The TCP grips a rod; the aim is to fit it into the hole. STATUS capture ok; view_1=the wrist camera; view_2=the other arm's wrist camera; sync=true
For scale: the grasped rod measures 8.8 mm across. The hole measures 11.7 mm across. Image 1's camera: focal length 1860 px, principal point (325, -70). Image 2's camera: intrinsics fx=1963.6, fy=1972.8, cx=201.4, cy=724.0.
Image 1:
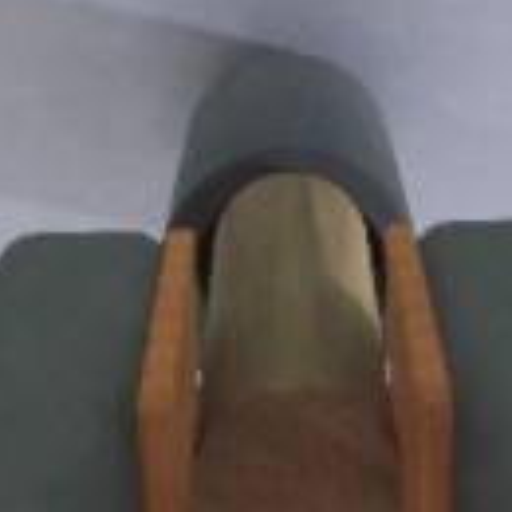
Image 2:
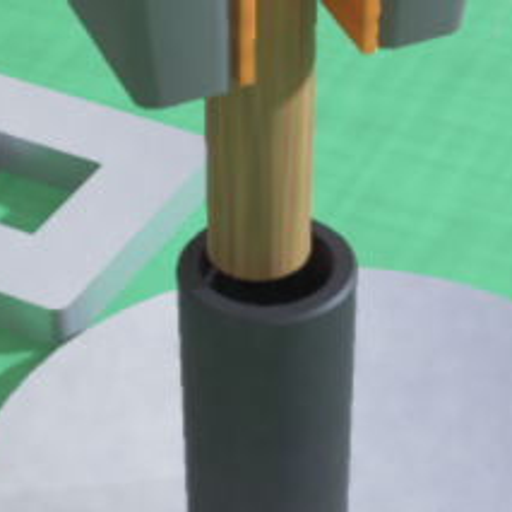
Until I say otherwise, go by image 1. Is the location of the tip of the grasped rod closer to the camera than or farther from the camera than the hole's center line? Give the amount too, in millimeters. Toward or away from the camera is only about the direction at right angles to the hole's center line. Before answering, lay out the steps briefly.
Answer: Image 1: leading end at (291, 246), hole at (290, 278)
Image 2: leading end at (258, 246), hole at (266, 263)
Let g be the gap along the axis, d the offset away from image 1's camera, and s the offset to the right in image 1
s ≈ 0.1 mm
In image 1 it looks -1.9 mm out along the axis: 0.3 g + 0.96 d = -1.9
In image 2 it looks 1.4 mm out along the axis: 0.8 g - 0.55 d + 0.24 s = 1.4
Solving: g = 0.3 mm, d = -2.1 mm
Answer: Closer, 2.1 mm
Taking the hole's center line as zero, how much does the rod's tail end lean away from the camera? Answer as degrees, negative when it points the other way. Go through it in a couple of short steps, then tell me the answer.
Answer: If it were straight, the rod would be seen about 16° from end-on
It's seen about 18° from end-on
Its tail end leans 18 - 16 = 2° farther from the camera, so its leading end points closer to the camera
Answer: 2
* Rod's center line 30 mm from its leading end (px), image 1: (296, 465)
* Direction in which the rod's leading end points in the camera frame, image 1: [-0.03, -0.14, 0.99]
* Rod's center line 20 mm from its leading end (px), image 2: (259, 37)
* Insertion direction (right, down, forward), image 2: [0.03, 0.64, 0.77]
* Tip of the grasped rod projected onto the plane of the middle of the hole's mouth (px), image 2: (258, 249)
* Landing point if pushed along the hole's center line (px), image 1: (291, 245)
